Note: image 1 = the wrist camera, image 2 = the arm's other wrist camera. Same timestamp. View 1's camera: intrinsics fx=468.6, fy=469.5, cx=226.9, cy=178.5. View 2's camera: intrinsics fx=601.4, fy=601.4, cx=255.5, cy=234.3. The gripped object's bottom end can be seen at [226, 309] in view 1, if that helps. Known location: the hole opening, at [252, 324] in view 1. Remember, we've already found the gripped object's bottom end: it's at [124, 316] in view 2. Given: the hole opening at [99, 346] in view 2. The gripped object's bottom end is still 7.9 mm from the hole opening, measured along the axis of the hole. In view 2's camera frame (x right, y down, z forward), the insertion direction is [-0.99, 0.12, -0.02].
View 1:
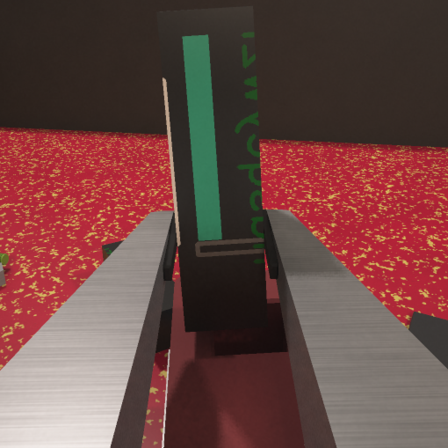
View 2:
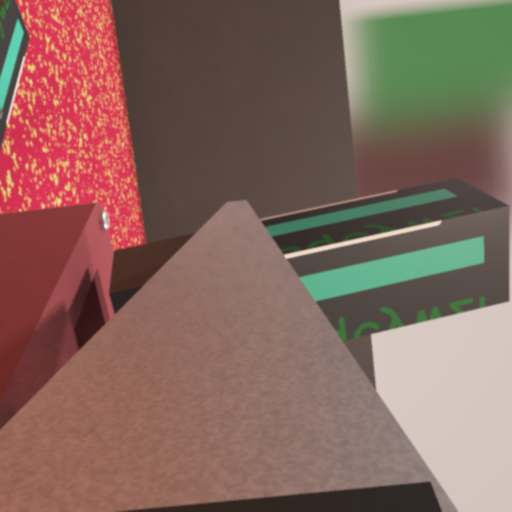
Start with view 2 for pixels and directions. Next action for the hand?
Swing the gripped object's rear end 6 deg down in the image and 4 deg toward the camera, pivoting on its tip. Twist it 3 deg counterclockwise, as seen from its rear end. Shift the gripped object 6.0 mm down in the image and 6.8 mm away from the camera. Then guide it straight in.
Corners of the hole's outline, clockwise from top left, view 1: [211, 303], [284, 299], [300, 348], [214, 353]
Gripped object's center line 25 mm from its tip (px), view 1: [220, 233]
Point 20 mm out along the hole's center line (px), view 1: [253, 269]
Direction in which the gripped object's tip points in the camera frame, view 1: [0.06, 0.97, 0.22]
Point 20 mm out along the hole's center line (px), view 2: [183, 335]
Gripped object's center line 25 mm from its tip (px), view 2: [231, 292]
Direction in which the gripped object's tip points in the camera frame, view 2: [-0.97, 0.21, -0.11]
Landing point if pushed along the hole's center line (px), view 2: [89, 321]
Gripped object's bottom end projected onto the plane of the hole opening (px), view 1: [226, 330]
